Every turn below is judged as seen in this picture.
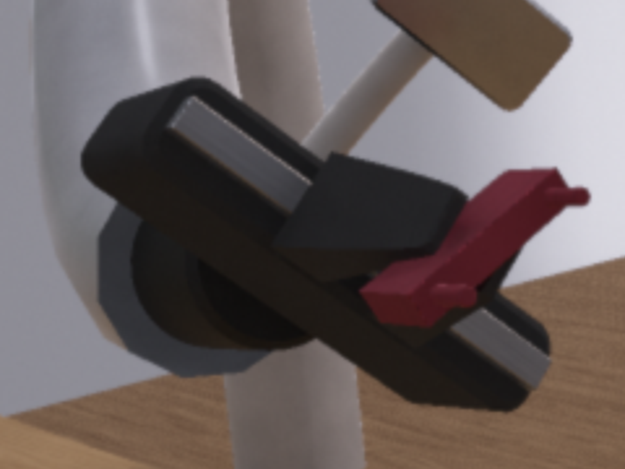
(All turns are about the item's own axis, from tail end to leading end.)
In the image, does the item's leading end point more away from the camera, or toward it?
toward
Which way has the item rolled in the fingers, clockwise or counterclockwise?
clockwise
